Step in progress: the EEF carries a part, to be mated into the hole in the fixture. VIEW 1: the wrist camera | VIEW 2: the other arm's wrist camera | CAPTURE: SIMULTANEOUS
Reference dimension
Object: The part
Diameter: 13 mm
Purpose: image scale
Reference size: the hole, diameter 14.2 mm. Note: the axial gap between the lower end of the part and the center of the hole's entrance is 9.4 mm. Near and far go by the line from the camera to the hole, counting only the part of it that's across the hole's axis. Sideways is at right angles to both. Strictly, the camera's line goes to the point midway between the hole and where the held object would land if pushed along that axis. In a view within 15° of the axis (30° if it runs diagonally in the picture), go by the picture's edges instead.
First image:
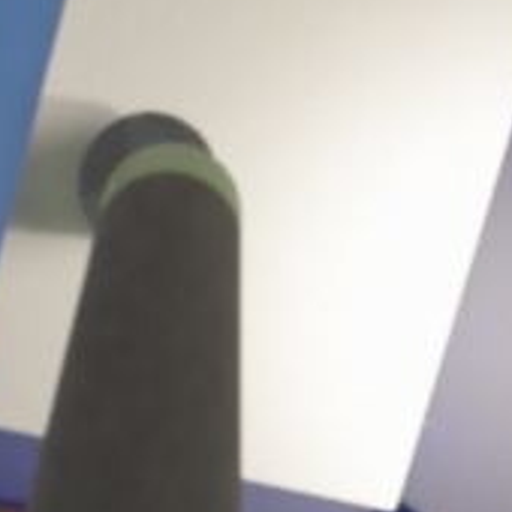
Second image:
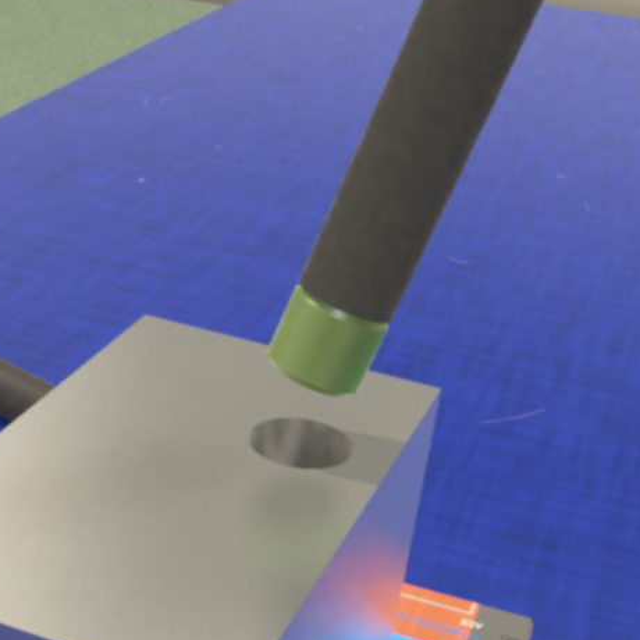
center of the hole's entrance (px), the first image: (149, 183)
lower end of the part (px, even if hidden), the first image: (172, 207)
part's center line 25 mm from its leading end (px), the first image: (161, 295)
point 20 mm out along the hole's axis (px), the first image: (201, 212)
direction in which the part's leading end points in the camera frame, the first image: [-0.01, -0.37, 0.93]
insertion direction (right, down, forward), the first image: [-0.29, -0.23, 0.93]
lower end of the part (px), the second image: (310, 376)
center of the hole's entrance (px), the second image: (300, 442)
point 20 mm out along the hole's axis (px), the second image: (320, 304)
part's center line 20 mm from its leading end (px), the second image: (374, 237)
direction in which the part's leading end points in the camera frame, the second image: [-0.36, 0.85, 0.38]
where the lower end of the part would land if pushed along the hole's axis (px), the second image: (301, 438)
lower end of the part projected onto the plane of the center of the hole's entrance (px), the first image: (149, 194)
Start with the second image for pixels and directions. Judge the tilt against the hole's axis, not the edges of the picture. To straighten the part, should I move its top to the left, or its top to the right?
Top to the left
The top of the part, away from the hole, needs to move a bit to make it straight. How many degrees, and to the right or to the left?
15.8° to the left
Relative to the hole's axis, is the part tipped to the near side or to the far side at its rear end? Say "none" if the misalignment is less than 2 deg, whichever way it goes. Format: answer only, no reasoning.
far side
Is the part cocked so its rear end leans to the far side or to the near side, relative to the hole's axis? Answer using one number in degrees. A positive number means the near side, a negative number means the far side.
-8.7
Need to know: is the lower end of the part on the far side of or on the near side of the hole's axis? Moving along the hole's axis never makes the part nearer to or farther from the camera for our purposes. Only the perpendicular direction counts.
far side
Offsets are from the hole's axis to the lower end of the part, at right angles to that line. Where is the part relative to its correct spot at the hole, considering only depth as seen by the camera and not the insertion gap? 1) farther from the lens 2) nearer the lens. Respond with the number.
1
